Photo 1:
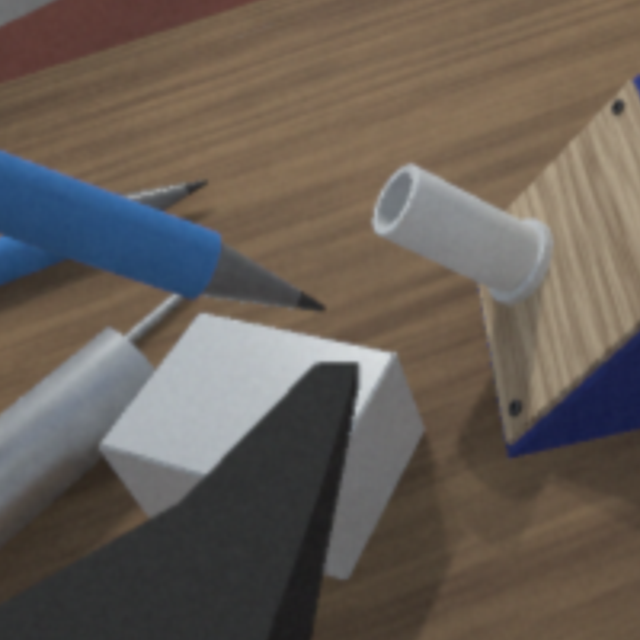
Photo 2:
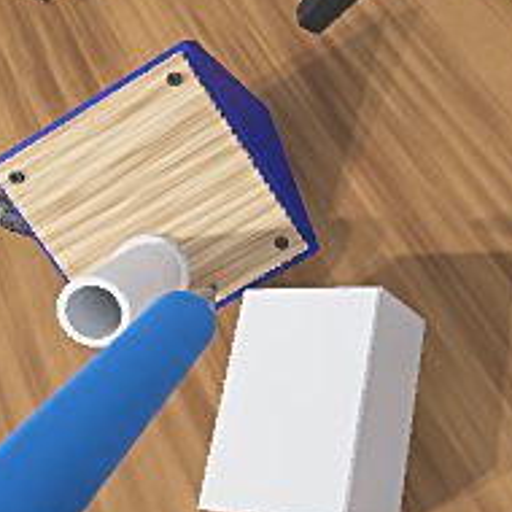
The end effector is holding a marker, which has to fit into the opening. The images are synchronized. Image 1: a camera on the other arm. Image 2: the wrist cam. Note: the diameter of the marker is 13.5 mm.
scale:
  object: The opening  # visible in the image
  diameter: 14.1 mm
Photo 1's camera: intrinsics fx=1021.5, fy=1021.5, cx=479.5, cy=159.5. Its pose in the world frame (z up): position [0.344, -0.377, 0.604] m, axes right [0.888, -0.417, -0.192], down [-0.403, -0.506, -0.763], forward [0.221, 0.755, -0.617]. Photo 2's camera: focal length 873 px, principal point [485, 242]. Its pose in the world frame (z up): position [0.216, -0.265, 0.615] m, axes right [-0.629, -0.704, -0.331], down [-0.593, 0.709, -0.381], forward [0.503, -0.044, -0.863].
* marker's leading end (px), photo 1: [324, 309]
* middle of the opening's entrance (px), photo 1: [394, 199]
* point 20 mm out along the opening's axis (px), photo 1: [320, 162]
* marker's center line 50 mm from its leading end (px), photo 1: [82, 222]
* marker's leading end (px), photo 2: [214, 286]
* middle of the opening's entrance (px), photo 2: [93, 312]
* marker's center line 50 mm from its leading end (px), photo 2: [142, 366]
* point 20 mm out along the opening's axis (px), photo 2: [54, 339]
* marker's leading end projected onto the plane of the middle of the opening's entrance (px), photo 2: [231, 271]
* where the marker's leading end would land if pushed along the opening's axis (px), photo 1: [381, 333]
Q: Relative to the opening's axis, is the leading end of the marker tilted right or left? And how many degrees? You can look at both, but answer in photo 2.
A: left, 3°
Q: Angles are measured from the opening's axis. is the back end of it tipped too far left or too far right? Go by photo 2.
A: right
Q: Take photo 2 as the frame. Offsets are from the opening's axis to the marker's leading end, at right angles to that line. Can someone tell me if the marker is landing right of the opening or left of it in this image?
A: It's landing right of it.
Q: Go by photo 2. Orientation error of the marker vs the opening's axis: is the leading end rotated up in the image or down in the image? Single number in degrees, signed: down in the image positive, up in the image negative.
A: 0
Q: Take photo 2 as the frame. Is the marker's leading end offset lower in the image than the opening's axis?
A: no
